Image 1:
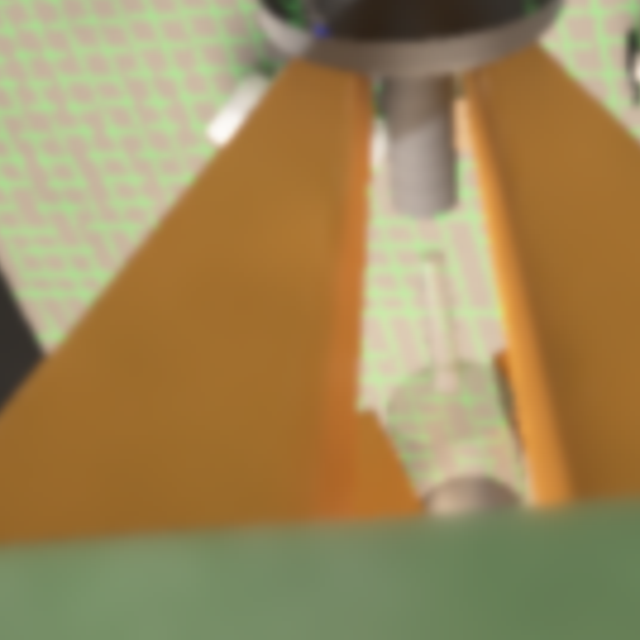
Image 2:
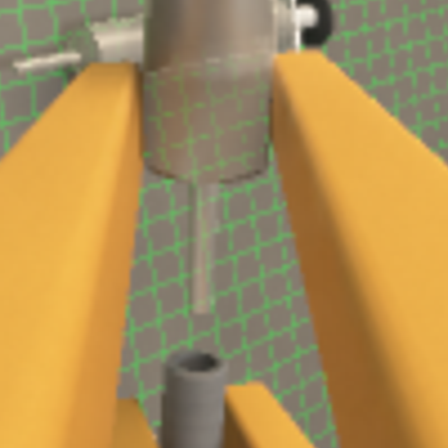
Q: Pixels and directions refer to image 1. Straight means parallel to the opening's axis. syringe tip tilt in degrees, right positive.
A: -4
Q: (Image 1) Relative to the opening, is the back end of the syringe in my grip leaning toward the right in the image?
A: Yes
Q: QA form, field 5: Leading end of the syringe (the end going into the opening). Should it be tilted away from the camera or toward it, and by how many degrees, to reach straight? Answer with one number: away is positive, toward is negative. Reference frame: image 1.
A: -5°
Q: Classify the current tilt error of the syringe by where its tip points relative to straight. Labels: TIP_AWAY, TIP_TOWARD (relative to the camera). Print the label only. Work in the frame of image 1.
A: TIP_AWAY
